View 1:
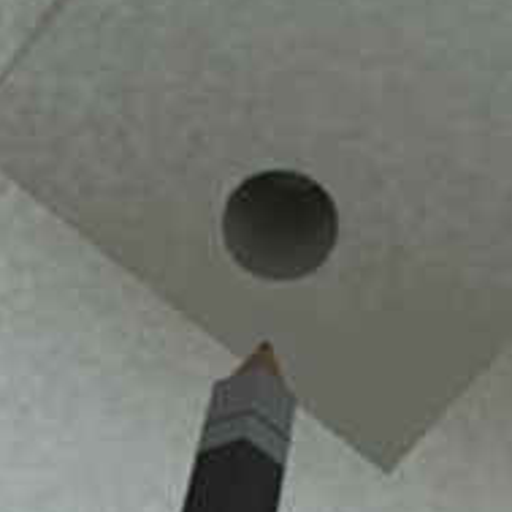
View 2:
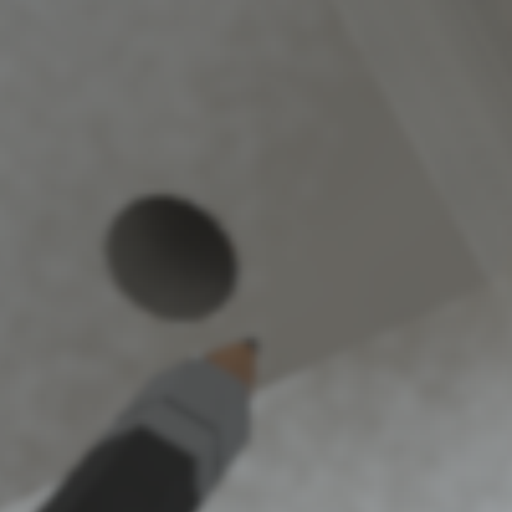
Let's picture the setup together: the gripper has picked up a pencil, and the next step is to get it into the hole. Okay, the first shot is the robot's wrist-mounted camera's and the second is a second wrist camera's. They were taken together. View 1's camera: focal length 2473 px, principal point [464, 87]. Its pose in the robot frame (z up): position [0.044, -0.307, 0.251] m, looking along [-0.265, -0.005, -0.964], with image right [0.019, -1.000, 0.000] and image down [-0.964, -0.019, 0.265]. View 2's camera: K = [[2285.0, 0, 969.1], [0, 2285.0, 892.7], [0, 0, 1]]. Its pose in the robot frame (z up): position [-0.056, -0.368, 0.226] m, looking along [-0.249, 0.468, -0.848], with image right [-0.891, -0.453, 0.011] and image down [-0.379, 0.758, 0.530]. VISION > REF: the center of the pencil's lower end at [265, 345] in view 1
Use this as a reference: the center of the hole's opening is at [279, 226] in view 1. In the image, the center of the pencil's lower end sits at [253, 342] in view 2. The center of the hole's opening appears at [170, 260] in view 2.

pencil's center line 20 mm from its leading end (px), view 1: [246, 439]
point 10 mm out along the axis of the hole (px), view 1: [271, 265]
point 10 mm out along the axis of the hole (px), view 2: [133, 299]
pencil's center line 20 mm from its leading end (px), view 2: [181, 434]
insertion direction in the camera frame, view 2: [-0.01, -0.53, 0.85]
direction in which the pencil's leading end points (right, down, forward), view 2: [-0.01, -0.53, 0.85]
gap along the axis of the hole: 6.2 mm
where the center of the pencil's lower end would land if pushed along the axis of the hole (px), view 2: [272, 317]
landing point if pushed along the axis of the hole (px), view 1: [271, 319]
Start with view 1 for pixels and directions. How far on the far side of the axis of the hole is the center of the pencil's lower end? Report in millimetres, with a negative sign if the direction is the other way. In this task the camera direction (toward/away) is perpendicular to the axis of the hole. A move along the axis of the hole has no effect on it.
8.6
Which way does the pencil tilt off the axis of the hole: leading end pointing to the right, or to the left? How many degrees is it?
0.0°
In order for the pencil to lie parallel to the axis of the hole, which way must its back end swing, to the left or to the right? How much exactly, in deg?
0.0°
